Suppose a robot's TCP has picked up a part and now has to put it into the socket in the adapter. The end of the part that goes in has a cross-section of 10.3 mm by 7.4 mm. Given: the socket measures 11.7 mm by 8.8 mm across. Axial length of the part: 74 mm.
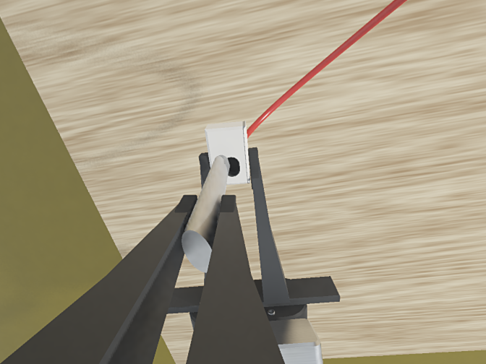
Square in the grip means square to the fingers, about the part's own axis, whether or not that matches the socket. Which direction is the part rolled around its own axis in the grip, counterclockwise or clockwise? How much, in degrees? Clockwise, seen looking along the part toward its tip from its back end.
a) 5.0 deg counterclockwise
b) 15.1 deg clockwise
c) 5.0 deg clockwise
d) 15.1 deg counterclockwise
d
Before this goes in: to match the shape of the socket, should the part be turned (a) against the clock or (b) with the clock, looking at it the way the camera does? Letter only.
b
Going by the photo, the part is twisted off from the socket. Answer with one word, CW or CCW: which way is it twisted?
CCW
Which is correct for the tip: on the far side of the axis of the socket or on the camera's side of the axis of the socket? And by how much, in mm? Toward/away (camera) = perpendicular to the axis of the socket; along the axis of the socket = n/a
camera's side, 4.2 mm
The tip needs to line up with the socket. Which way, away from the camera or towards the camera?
away
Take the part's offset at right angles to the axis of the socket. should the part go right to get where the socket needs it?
yes
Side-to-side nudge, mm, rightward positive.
5.7 mm
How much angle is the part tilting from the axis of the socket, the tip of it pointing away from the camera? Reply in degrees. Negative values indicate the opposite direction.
-3.5
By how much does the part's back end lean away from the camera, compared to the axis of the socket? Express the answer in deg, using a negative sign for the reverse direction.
3.5
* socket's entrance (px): (231, 167)
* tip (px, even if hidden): (222, 162)
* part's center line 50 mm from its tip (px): (209, 210)
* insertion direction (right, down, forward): [0.01, -0.46, 0.89]
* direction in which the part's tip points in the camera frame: [0.03, -0.51, 0.86]
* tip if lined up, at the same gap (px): (231, 171)
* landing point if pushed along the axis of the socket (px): (223, 158)
